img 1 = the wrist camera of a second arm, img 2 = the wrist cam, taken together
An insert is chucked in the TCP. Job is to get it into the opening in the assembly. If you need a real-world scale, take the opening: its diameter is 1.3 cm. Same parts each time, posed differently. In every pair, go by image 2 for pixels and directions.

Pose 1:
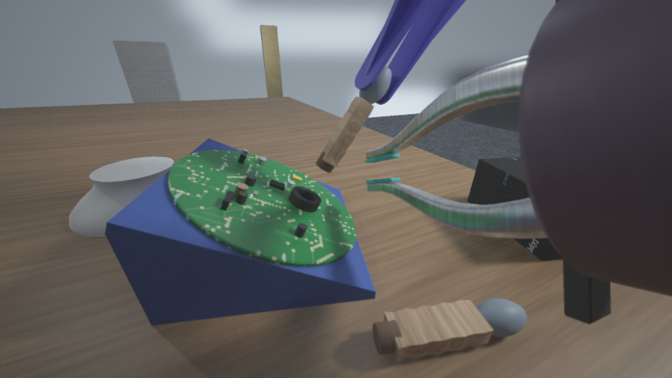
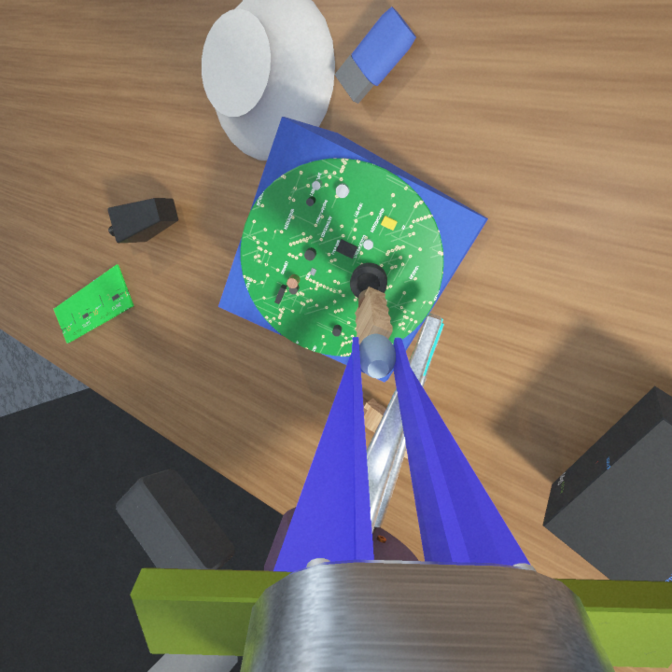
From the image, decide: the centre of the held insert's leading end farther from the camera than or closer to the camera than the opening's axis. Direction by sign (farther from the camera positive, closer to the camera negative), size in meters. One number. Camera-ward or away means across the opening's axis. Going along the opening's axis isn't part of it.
-0.0004
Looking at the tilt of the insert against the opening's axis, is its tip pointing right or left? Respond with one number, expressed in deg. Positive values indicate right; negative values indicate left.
-6.6

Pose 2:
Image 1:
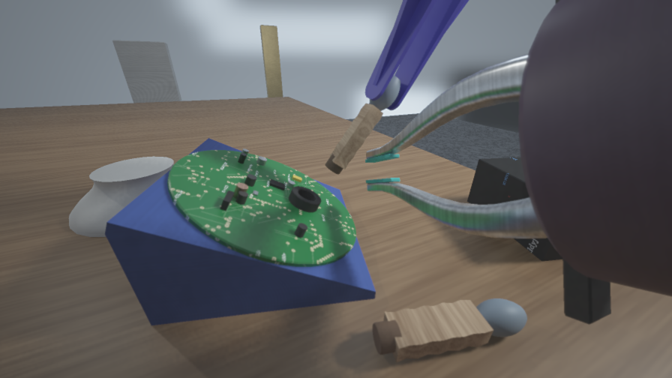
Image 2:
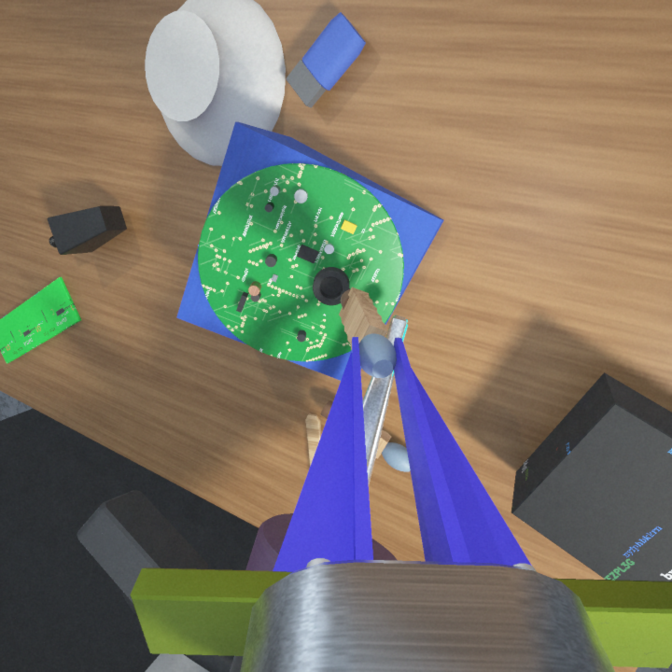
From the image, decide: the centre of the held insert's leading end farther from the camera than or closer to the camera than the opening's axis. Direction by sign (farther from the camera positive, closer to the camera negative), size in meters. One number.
-0.0025
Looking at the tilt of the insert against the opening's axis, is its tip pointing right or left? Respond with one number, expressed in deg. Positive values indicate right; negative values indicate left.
-9.2

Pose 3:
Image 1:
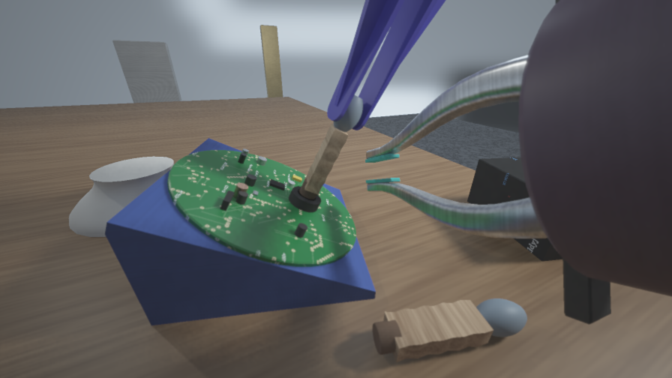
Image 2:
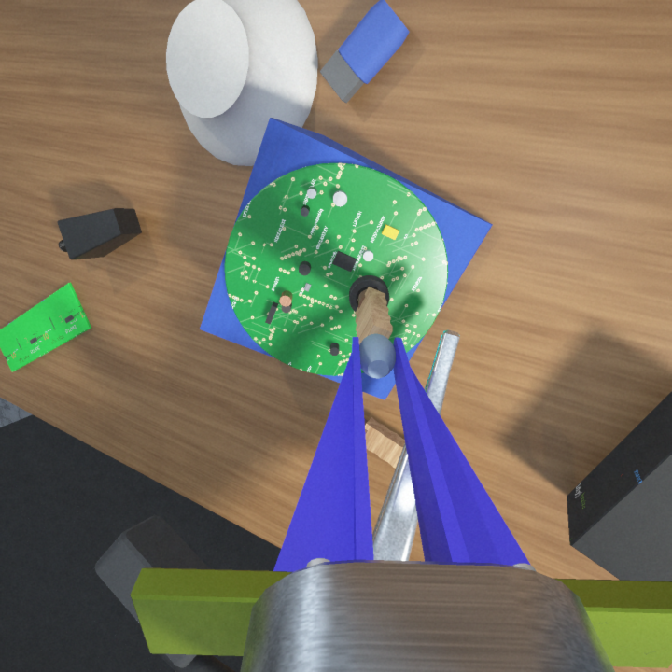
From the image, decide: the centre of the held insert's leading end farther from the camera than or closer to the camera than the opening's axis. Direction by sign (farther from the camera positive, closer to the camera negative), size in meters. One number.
0.0000
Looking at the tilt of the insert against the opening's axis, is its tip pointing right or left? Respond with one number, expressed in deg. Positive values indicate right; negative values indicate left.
0.0

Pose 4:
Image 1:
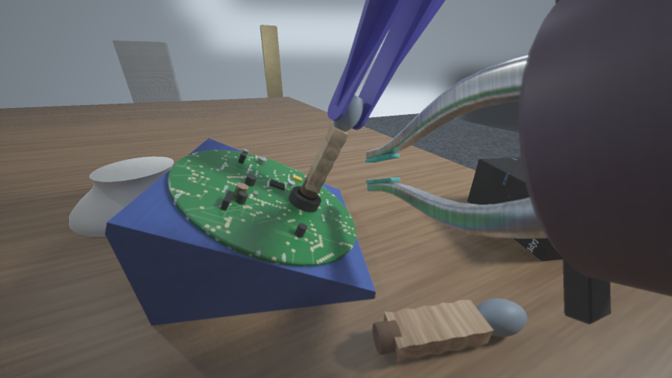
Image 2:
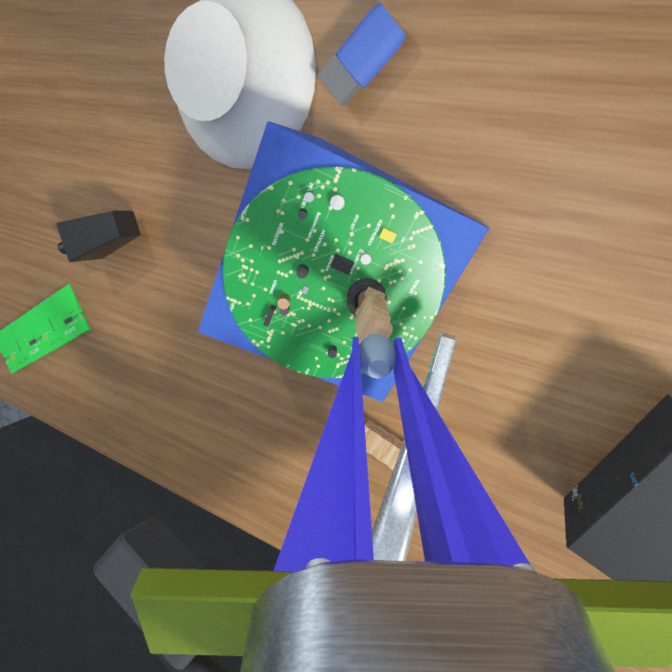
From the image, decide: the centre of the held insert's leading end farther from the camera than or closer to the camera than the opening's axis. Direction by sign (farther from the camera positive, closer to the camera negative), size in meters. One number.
-0.0014
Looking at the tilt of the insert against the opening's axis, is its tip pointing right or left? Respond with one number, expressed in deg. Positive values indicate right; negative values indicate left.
0.0
